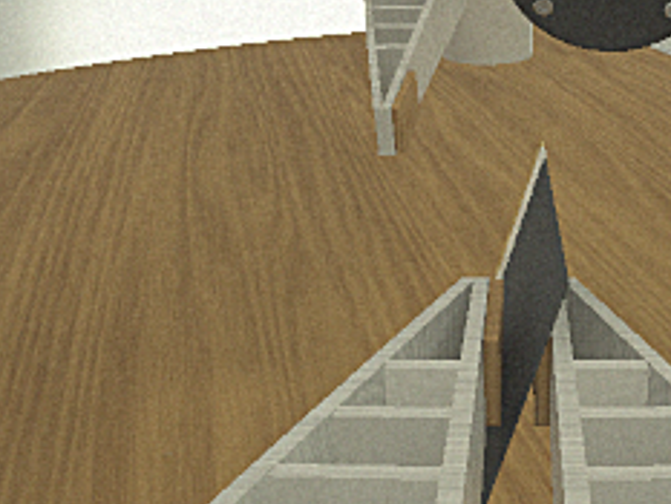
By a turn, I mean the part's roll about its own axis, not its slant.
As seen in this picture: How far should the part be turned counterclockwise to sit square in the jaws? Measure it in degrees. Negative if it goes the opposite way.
+18
